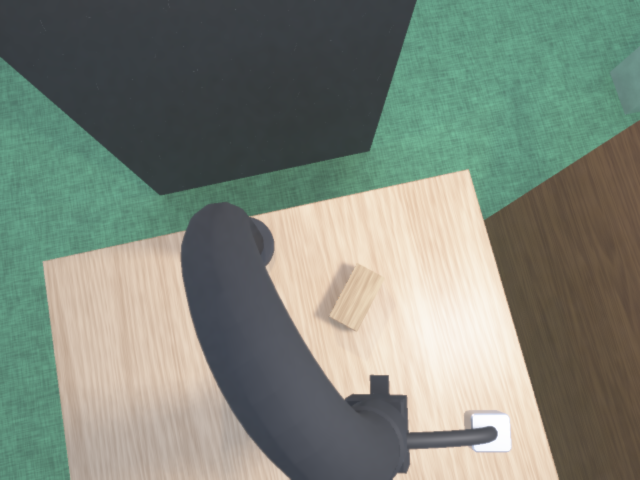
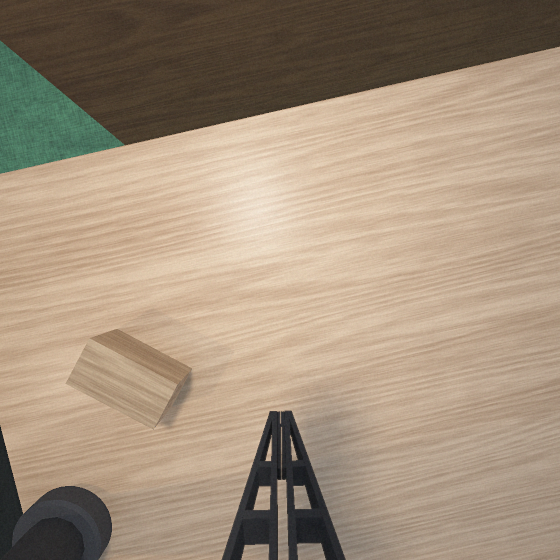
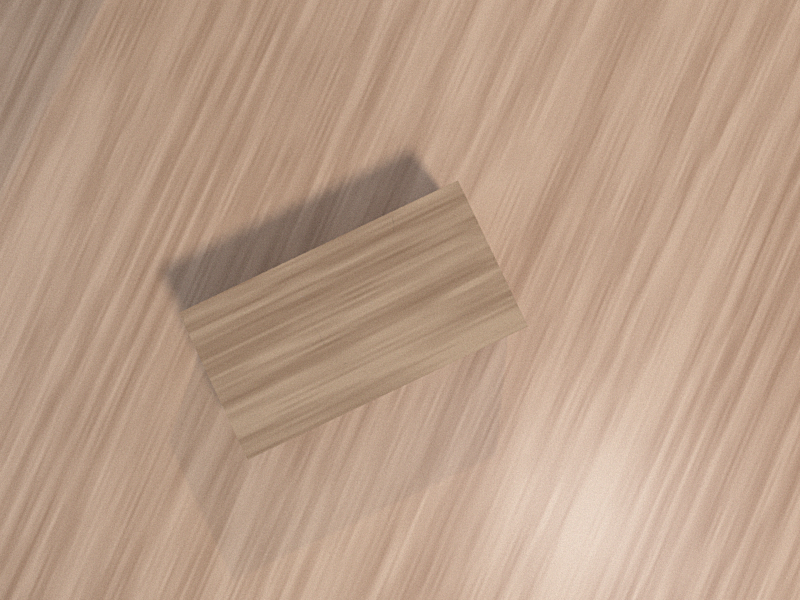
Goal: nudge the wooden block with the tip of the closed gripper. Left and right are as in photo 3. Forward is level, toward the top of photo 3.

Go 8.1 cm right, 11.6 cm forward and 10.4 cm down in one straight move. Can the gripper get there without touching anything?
Yes
